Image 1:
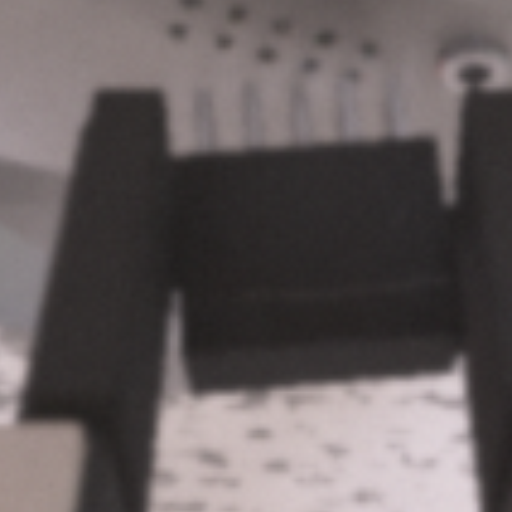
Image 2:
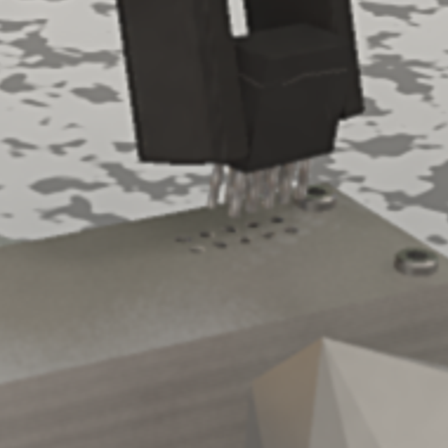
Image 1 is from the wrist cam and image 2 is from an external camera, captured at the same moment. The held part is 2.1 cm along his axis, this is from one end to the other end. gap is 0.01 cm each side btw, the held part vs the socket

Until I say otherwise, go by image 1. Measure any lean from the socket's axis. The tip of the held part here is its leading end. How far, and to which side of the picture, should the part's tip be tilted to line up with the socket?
8° to the right

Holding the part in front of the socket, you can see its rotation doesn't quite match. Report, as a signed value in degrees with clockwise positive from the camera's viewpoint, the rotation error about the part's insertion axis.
-20 degrees

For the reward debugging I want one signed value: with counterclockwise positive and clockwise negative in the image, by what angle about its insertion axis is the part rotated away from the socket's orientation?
20°

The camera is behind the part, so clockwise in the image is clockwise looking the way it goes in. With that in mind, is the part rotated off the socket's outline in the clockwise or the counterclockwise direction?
It's rotated off in the counterclockwise direction.

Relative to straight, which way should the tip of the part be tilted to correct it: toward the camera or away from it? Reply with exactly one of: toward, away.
away

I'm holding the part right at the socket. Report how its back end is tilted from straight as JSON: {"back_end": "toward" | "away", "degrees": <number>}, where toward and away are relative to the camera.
{"back_end": "away", "degrees": 3}

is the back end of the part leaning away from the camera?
yes

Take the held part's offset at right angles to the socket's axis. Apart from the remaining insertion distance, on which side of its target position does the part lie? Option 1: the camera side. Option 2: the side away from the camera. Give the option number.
2

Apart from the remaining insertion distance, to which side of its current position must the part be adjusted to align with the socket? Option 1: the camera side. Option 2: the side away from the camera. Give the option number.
1

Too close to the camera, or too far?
Too far.

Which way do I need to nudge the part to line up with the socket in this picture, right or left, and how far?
Left, 2.0 mm

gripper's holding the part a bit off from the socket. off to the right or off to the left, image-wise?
to the right

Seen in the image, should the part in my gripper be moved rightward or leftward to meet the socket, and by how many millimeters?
Leftward, 2.0 mm
